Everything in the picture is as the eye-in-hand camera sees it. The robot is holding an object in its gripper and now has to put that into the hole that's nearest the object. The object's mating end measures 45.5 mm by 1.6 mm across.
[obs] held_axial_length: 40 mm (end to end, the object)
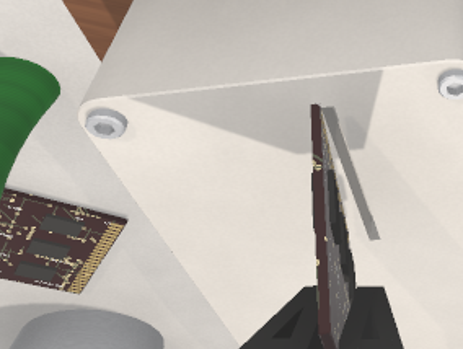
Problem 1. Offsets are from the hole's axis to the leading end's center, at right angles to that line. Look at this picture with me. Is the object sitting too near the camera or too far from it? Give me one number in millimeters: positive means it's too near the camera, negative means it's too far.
+8 mm
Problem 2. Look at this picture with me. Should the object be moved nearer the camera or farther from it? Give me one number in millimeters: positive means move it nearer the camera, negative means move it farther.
-8 mm
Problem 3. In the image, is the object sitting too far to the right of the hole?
No
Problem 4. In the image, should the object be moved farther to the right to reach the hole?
Yes
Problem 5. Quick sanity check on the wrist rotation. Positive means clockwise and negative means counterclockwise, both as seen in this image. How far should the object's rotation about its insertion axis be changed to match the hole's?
-6°
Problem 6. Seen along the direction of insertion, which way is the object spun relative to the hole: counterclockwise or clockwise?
It's spun clockwise.
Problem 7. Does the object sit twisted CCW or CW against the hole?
It sits twisted 6° CW.
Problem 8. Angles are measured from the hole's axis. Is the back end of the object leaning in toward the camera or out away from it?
away
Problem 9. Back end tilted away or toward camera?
away
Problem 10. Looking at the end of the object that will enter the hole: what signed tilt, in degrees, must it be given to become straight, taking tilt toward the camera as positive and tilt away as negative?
-2°
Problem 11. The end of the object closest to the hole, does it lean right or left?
It leans left.
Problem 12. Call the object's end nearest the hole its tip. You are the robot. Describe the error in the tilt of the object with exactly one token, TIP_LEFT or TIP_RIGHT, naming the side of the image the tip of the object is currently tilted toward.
TIP_LEFT
